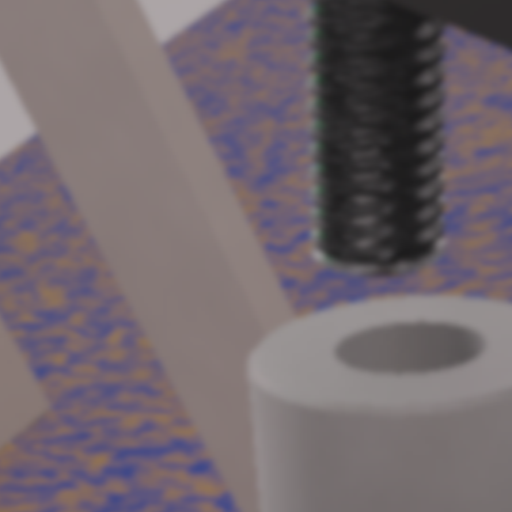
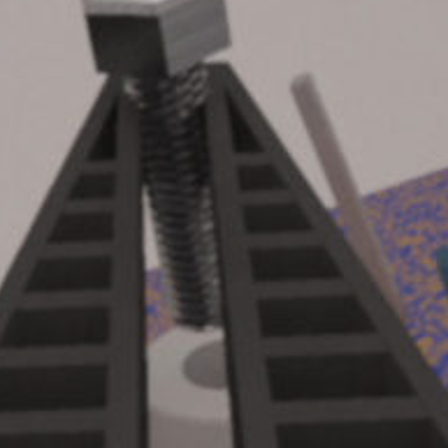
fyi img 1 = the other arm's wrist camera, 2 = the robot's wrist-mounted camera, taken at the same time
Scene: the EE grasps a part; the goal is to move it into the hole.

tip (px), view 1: (378, 253)
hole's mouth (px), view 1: (410, 347)
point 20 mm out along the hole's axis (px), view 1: (392, 2)
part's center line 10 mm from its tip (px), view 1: (376, 82)
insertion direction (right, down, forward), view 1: [0.07, 0.89, 0.44]
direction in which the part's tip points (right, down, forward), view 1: [0.02, 0.87, 0.49]
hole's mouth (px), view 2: (225, 363)
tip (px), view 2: (206, 310)
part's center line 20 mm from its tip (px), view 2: (176, 142)
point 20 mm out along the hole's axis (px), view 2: (199, 192)
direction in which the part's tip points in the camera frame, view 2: [0.19, 0.88, 0.44]
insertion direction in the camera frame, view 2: [0.17, 0.91, 0.38]
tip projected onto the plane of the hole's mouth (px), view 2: (214, 358)
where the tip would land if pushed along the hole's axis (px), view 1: (383, 349)

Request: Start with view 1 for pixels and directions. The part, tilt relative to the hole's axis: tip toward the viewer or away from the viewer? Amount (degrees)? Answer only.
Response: 3 degrees away

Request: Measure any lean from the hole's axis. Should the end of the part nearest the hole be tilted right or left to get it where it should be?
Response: right

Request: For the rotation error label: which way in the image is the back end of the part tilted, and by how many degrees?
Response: Right, 3°
